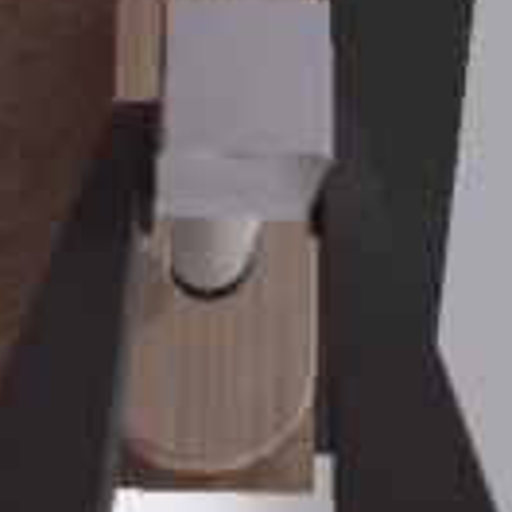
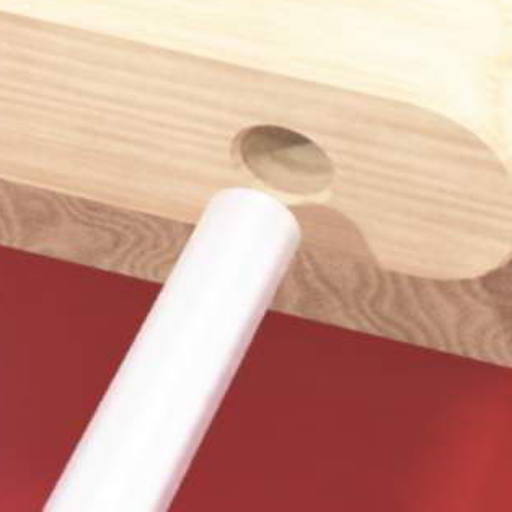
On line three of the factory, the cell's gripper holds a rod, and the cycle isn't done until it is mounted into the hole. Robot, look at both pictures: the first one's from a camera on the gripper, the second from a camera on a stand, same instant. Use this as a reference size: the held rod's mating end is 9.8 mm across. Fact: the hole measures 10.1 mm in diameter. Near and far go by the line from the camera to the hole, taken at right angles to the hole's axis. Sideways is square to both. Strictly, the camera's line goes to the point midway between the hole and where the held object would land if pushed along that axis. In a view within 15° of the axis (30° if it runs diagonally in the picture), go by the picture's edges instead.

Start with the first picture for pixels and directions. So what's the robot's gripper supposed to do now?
It's lined up and straight, so guide it straight in.
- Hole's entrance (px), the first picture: [206, 261]
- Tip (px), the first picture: [208, 250]
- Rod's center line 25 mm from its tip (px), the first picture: [217, 210]
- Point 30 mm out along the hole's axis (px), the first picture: [216, 215]
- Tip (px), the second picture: [254, 223]
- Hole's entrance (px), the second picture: [283, 166]
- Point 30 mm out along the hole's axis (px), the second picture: [167, 389]
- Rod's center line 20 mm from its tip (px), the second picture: [175, 374]
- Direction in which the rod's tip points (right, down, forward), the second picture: [0.24, -0.66, 0.72]
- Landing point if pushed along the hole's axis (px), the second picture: [283, 166]
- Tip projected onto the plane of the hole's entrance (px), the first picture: [206, 261]
